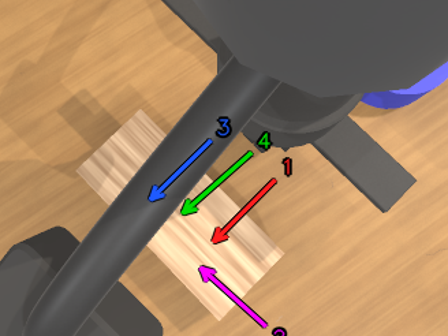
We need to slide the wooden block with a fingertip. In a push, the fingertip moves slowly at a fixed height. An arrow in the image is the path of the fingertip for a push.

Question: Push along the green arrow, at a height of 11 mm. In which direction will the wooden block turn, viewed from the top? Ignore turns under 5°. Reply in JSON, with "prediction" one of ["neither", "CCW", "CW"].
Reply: {"prediction": "neither"}
